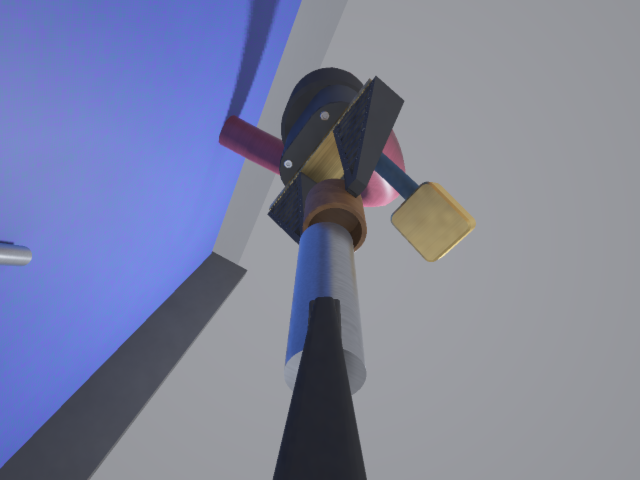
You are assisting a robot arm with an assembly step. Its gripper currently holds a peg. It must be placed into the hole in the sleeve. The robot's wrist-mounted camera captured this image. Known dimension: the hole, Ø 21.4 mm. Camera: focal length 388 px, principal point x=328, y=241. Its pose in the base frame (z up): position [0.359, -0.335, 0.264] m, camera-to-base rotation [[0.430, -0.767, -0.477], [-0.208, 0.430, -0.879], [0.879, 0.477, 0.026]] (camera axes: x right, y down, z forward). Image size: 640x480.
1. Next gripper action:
Move the peg 3.3 mm to the right and 3.3 mm nearer to the camera. Then push it straight in.
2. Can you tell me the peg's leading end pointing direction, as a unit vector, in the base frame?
[0.00, -0.97, -0.23]
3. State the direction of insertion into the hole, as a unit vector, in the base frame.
[0.00, -0.97, -0.23]
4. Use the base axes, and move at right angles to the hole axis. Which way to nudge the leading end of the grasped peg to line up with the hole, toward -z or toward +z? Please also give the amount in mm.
1.5 mm +z
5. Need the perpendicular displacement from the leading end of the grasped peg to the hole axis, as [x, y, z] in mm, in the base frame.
[4.5, -0.4, 1.5]
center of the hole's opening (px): x=334, y=232
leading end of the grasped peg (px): x=326, y=245
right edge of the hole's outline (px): x=362, y=232
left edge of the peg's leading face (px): x=299, y=245
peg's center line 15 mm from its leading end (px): x=326, y=268
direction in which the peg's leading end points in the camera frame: [0.00, -0.52, 0.85]
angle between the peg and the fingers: 0.0°
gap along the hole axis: 4.3 mm
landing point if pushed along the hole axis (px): x=326, y=239
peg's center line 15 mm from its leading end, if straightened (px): x=326, y=268
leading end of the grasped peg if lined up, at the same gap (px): x=334, y=238
